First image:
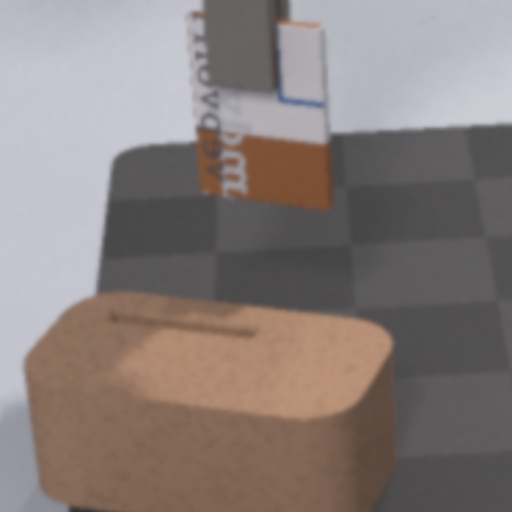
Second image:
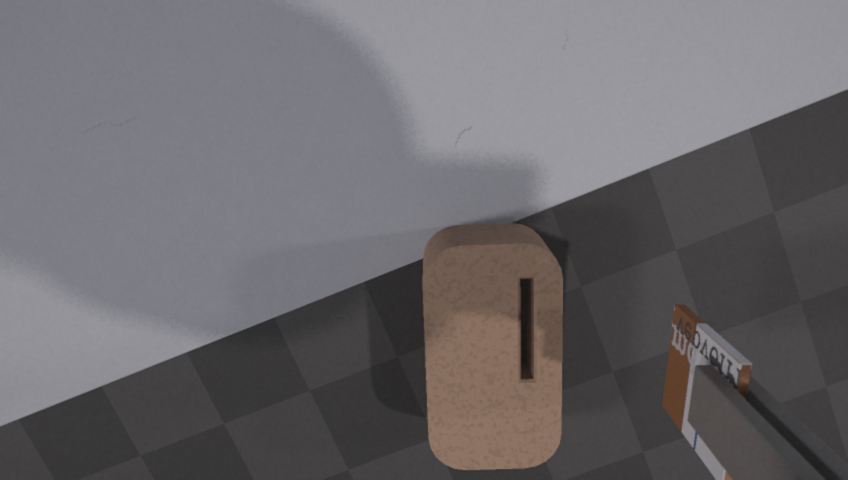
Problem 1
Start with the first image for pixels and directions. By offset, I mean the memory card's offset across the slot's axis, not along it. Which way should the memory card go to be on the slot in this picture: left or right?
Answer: left
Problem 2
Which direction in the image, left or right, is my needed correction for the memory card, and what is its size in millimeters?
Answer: Left, 15.7 mm
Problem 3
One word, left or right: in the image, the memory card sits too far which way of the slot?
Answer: right
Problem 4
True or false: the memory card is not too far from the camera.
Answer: False
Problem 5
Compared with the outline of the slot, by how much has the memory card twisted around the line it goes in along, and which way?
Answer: Clockwise, 4°.
